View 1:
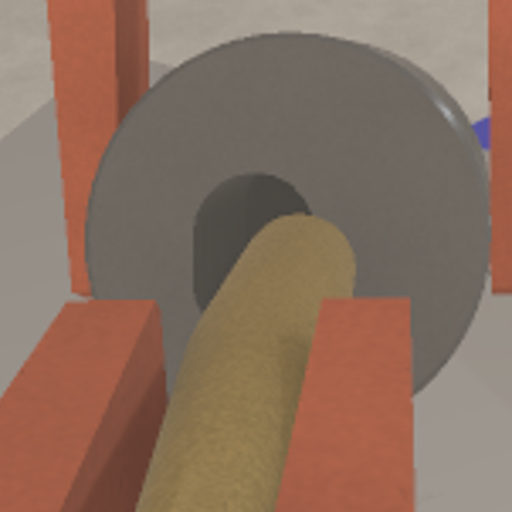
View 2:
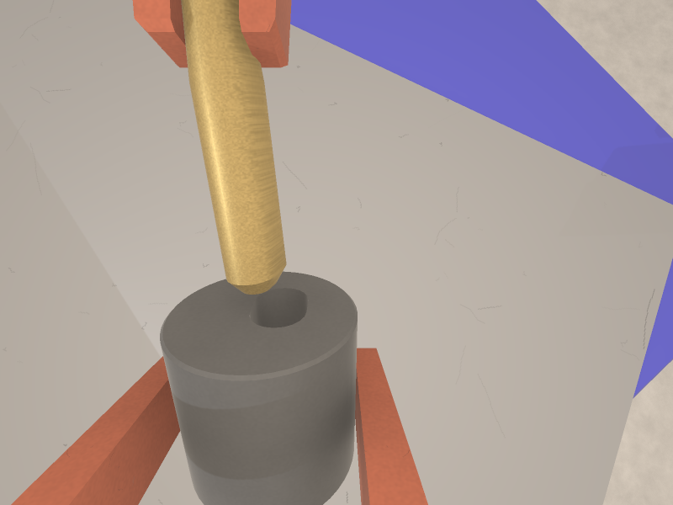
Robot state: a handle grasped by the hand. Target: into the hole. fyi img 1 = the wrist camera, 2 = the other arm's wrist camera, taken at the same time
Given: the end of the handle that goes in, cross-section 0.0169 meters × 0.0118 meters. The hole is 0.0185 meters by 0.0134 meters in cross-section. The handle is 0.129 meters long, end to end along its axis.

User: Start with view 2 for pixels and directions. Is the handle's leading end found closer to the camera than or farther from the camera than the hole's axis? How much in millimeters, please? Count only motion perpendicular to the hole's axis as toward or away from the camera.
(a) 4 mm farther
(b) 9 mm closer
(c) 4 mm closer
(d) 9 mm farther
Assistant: a
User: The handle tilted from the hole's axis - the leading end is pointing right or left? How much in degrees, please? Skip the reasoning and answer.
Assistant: 3° right
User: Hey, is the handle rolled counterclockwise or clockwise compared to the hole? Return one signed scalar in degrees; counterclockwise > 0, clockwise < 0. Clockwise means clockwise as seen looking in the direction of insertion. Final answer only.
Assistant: -18
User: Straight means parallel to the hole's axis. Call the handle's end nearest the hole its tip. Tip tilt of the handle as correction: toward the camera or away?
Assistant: As correction, the tip should be tilted 3° away from the camera.
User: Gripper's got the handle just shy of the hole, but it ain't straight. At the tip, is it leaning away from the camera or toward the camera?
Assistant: Toward
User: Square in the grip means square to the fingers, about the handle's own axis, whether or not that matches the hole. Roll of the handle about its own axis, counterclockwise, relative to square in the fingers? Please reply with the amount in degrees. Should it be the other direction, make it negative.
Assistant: -18
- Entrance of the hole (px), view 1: (253, 257)
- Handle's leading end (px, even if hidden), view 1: (294, 287)
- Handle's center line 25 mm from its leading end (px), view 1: (274, 339)
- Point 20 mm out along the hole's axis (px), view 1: (219, 284)
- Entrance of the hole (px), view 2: (279, 305)
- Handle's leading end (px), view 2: (259, 285)
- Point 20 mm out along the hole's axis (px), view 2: (274, 228)
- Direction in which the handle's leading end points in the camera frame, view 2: [0.06, 0.94, 0.35]
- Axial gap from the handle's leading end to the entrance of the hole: 4 mm
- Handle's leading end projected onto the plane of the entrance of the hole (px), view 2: (261, 300)
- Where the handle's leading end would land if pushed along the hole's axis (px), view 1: (299, 281)
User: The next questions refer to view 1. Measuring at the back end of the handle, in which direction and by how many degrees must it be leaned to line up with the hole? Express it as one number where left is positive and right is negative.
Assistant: +4°
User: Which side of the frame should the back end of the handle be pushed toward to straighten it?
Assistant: Left
